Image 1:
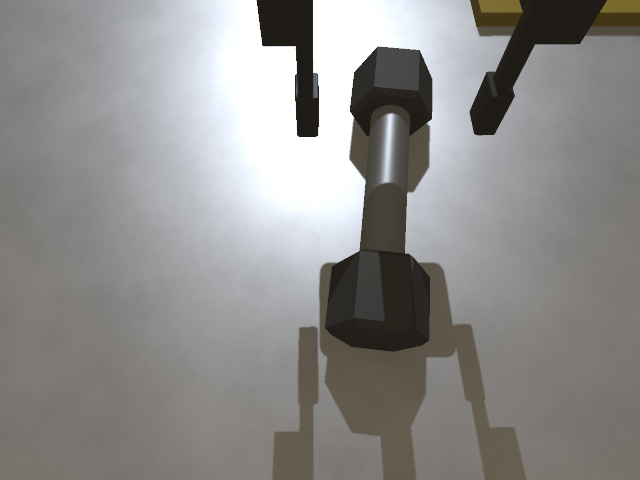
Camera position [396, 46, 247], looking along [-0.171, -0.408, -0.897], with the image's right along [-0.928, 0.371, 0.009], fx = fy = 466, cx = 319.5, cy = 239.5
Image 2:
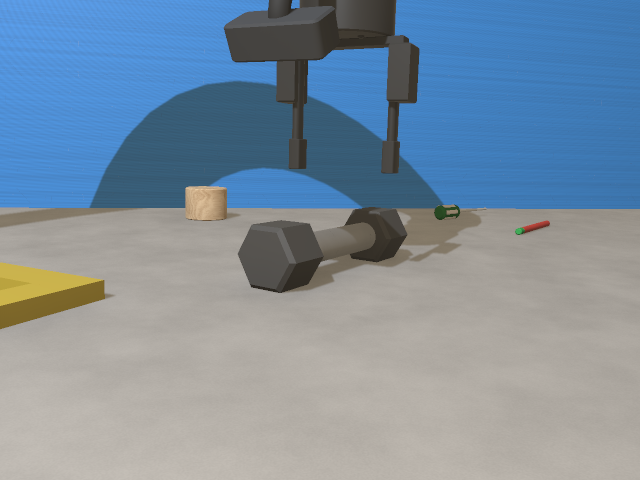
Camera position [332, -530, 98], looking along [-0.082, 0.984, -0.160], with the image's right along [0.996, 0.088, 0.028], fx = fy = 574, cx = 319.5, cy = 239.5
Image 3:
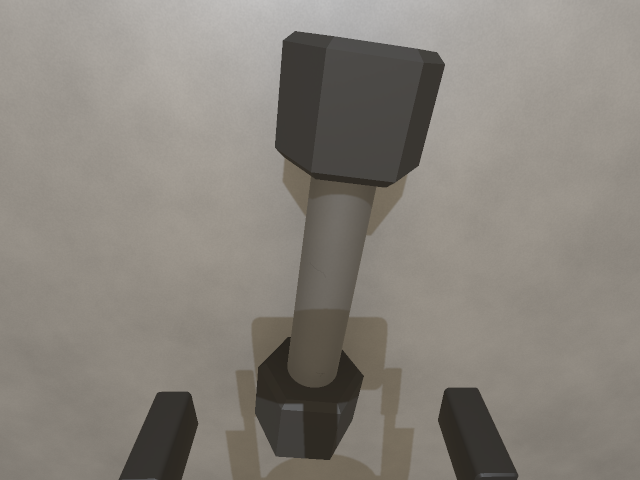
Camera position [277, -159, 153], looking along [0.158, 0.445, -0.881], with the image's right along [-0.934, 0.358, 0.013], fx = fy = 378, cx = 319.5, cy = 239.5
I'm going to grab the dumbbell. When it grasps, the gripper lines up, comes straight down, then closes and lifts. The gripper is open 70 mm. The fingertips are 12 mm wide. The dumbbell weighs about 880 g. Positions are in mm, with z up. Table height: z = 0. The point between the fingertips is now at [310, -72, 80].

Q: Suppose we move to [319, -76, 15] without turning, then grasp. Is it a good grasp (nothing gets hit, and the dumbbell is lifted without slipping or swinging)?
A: Yes.

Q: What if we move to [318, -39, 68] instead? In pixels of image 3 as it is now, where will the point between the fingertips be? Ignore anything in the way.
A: [329, 441]

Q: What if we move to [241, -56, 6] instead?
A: [473, 247]
